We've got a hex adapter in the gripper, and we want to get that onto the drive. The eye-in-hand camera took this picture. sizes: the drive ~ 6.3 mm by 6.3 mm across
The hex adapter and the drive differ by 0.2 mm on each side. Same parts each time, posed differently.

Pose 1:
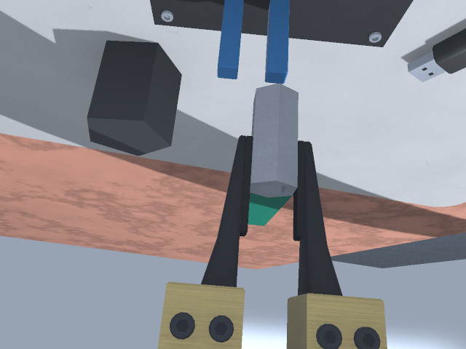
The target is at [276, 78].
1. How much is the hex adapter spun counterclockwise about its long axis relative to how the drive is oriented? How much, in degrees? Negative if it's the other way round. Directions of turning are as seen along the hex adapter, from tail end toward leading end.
0

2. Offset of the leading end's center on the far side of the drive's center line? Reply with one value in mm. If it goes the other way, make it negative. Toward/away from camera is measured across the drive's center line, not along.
0

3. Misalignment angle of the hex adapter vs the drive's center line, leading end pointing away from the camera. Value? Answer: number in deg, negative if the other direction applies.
0

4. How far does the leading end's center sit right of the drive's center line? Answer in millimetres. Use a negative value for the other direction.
0

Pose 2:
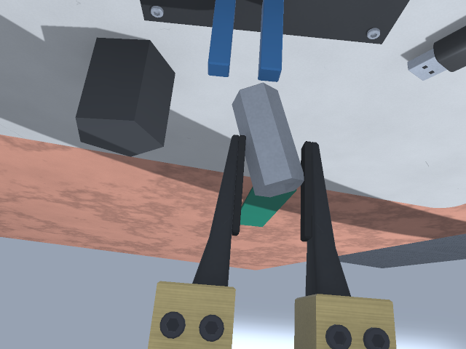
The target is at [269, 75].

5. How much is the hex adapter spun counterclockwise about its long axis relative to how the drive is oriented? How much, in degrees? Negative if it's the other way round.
-15

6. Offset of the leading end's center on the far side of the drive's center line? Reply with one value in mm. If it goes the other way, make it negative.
4

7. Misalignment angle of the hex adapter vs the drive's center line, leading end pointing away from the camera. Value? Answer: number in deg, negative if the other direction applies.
-1

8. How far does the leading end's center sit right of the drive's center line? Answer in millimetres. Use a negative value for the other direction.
-4

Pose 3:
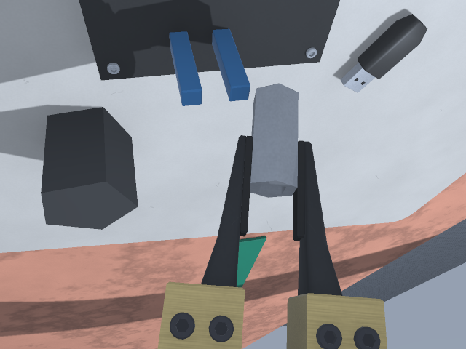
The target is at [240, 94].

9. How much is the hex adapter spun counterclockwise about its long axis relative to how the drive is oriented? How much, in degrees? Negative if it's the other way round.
2

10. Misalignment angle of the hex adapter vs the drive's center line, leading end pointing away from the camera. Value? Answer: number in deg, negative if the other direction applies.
-7

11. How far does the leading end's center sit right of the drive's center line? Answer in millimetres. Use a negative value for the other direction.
10

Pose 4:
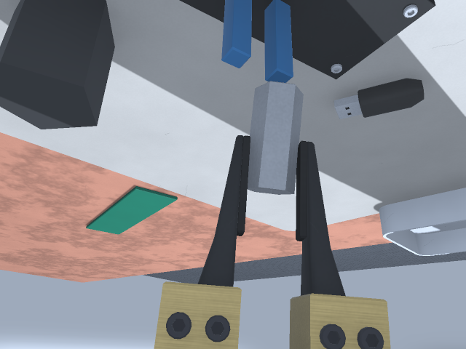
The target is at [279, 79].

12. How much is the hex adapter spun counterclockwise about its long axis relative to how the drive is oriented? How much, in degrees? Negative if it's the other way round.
-1

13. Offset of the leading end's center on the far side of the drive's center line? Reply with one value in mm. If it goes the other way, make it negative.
0

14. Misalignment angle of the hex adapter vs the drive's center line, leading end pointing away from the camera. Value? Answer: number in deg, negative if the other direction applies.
-16

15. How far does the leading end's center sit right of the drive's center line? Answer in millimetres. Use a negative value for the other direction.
0

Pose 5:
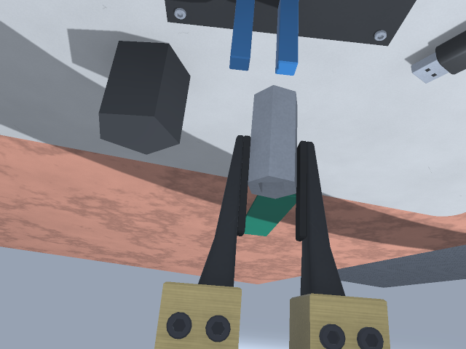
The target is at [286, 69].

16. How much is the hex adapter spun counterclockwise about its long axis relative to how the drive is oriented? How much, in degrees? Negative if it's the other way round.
16

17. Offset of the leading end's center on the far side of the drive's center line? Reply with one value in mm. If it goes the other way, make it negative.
0

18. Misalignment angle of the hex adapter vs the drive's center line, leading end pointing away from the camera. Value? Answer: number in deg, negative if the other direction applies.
3

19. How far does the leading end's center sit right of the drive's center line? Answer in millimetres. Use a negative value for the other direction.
-3

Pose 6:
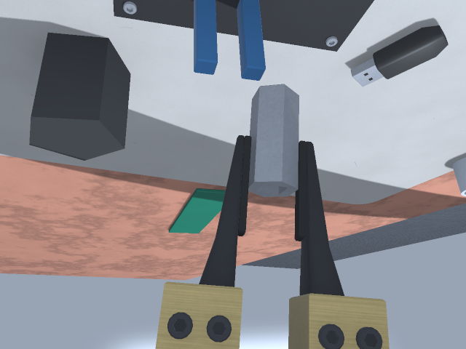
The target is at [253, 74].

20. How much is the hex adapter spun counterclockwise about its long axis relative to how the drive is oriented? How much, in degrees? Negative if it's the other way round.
-1

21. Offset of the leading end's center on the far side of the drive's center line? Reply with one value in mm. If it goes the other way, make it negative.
1

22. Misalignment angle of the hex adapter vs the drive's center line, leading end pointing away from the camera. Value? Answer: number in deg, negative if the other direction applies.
-1

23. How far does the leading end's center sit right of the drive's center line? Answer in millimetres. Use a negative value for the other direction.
6

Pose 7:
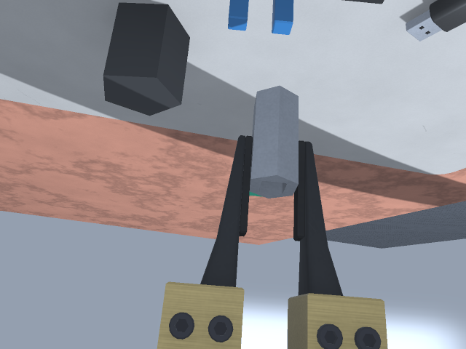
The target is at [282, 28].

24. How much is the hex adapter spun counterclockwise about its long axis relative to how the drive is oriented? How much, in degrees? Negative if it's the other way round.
0

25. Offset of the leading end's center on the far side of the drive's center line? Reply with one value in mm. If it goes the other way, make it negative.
-2

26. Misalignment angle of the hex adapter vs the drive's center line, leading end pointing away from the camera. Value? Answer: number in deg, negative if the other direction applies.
10

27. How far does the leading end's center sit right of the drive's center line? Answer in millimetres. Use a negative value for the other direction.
-1

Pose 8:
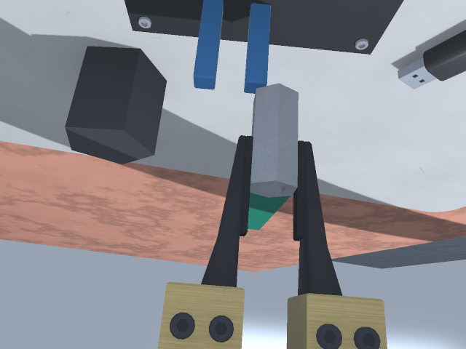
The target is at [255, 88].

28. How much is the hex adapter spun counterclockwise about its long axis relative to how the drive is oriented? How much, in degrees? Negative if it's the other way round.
0

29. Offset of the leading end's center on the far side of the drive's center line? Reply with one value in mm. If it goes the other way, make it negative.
4

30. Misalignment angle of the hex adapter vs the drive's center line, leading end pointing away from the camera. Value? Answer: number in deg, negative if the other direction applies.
0

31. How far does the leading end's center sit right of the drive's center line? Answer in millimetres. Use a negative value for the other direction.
6
